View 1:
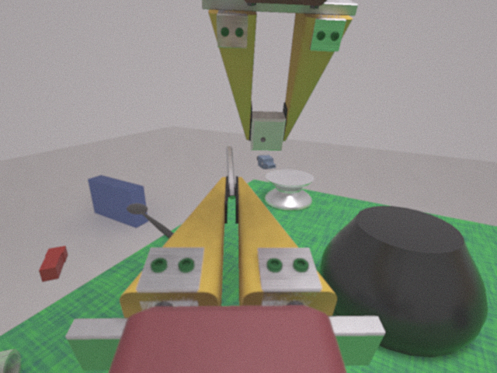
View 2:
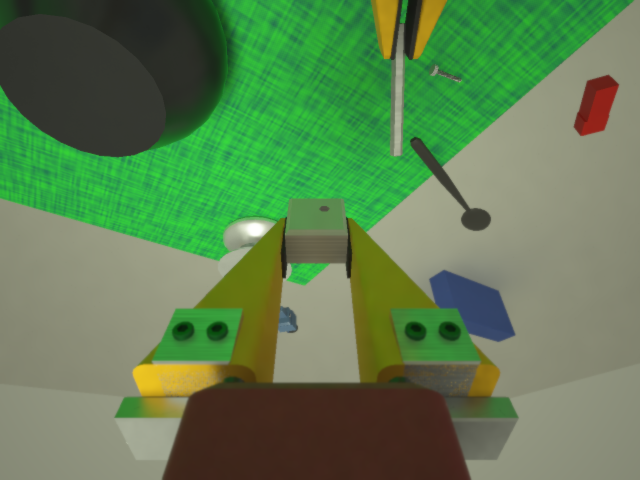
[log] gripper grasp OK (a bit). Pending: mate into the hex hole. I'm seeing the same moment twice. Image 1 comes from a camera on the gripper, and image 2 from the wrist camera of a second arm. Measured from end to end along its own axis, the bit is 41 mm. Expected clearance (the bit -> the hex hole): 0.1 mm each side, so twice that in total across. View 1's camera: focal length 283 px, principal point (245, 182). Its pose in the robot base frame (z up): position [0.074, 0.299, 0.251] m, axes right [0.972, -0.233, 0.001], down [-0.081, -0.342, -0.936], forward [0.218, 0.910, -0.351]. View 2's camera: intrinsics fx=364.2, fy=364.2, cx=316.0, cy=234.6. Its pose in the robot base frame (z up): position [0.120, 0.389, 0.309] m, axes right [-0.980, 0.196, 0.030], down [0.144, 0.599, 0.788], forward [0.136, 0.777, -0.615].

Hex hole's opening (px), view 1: (263, 139)
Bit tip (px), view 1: (229, 148)
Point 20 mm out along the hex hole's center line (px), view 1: (265, 152)
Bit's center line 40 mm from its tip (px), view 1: (232, 196)
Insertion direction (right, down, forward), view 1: [-0.03, -0.57, 0.82]
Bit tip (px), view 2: (396, 155)
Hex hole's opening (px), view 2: (324, 208)
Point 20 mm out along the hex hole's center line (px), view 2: (325, 165)
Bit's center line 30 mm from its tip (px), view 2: (398, 62)
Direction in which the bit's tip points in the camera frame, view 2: [0.06, 0.92, 0.39]
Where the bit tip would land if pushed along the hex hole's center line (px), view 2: (387, 218)
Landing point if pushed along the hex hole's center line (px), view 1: (229, 130)
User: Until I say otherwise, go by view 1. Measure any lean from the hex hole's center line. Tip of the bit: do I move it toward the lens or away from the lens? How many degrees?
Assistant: Away from the lens, 15°
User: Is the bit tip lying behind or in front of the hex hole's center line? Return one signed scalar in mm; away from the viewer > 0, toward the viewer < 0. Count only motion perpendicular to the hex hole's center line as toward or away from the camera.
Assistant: -9.7
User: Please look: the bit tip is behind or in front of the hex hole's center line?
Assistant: In front
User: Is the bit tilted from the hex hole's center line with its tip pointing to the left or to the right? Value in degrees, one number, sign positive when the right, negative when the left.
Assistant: -2
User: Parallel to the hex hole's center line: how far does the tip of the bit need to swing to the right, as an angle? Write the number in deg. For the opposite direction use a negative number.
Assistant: +2
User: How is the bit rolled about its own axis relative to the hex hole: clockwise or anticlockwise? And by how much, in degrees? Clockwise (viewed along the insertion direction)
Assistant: Can't tell exactly from this view: probably between 25 degrees clockwise and 15 degrees anticlockwise. I'd look again from closer, or from another side.
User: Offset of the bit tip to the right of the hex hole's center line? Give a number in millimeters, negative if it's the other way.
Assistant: -24.1
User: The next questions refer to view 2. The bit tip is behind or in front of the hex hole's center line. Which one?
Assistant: In front
